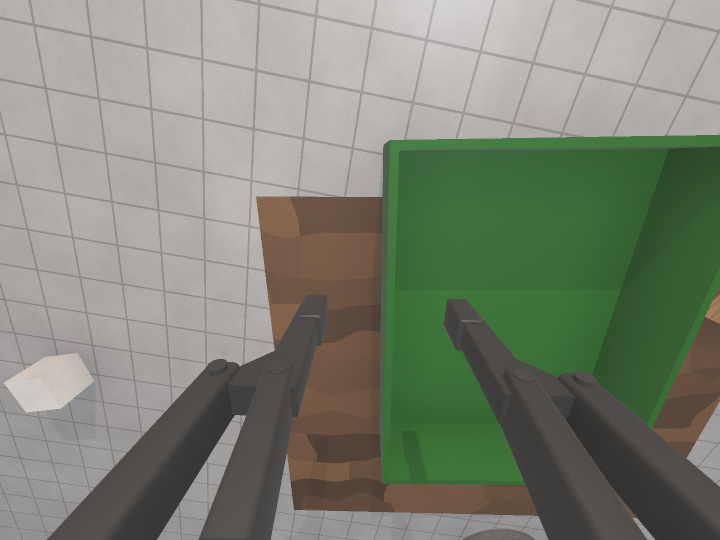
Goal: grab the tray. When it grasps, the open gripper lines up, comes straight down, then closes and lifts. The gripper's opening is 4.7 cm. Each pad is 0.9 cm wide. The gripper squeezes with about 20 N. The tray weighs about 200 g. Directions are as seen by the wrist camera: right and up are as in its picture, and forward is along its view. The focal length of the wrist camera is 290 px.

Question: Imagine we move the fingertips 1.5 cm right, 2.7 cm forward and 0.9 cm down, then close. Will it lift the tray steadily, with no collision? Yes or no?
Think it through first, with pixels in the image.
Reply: Open fingertips: (363, 319) and (459, 321)
Their height above the table: 5.1 cm
Way in: clear.
Between the pads: nothing. They close 0.5 cm short of it.
Answer: No

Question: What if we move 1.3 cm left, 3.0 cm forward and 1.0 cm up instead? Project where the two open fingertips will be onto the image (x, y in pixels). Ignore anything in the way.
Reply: (308, 280) and (401, 282)

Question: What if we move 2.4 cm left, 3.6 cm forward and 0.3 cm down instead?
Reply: (288, 304) and (378, 307)

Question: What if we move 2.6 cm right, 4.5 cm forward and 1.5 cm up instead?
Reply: (383, 270) and (468, 272)

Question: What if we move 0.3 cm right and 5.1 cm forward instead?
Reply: (342, 296) and (424, 299)
